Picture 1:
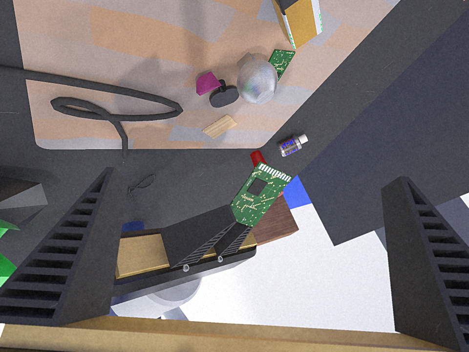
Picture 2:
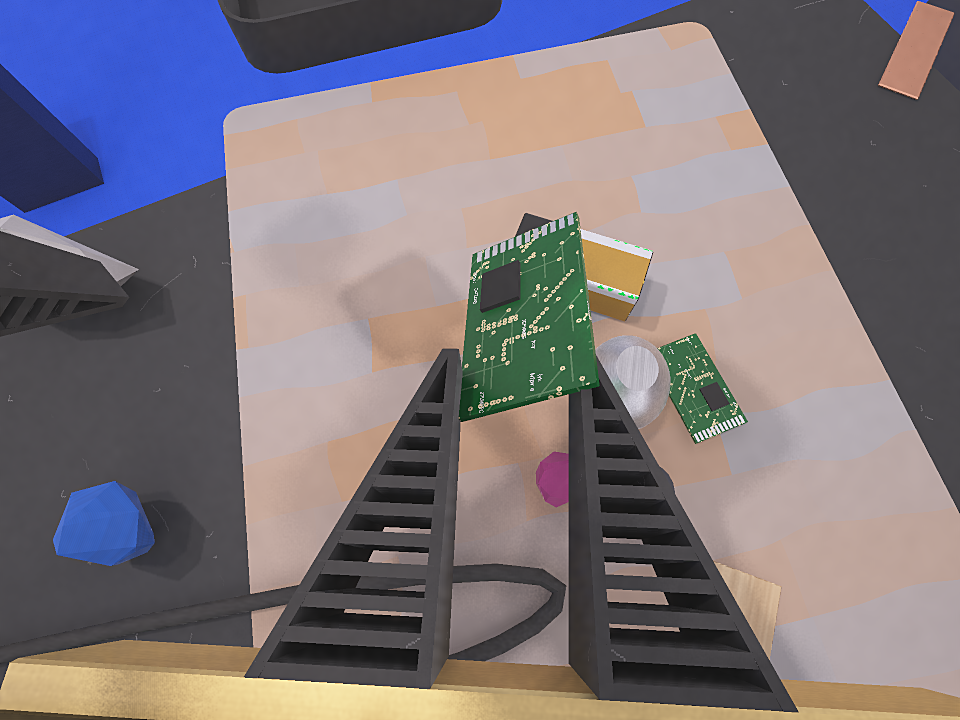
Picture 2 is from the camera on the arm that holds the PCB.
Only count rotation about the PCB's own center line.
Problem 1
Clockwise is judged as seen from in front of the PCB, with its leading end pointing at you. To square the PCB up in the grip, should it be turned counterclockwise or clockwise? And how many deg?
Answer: counterclockwise, 28°

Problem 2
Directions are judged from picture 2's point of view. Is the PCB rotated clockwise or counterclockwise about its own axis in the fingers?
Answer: counterclockwise

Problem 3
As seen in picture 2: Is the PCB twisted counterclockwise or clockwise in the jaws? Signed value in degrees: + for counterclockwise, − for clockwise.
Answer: 28

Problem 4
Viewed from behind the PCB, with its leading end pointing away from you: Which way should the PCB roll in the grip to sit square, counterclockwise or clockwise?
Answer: clockwise
